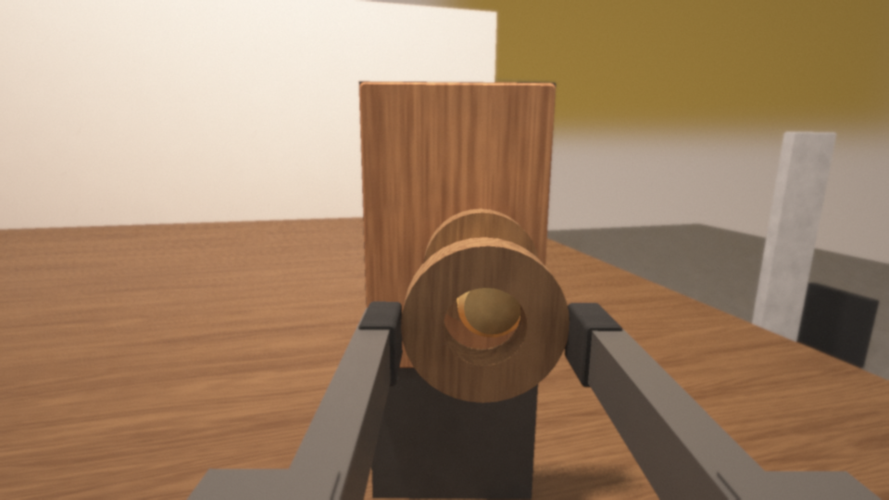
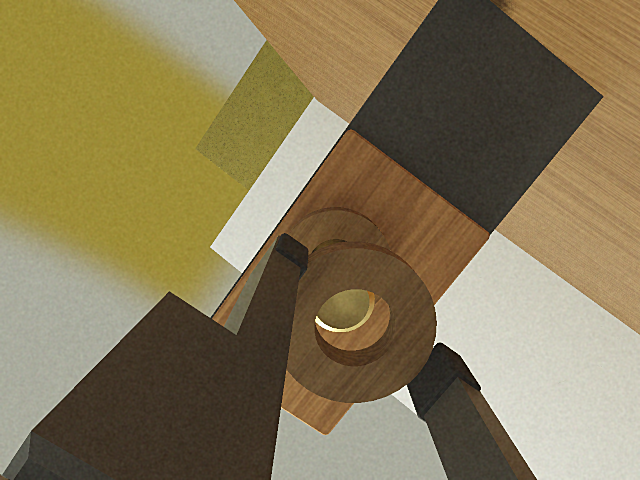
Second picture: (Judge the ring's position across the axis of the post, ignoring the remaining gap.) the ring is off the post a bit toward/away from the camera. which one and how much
away, 3 mm
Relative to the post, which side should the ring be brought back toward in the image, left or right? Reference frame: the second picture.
Left
